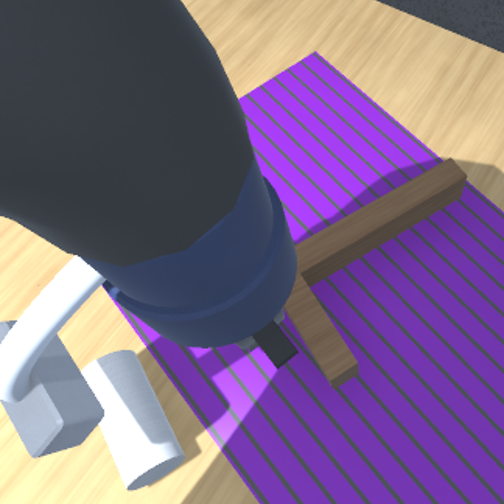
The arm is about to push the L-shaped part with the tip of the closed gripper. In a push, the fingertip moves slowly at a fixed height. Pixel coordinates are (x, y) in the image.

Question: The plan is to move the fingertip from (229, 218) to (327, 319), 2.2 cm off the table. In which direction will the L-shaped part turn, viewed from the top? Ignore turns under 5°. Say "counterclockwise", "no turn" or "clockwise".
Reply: counterclockwise
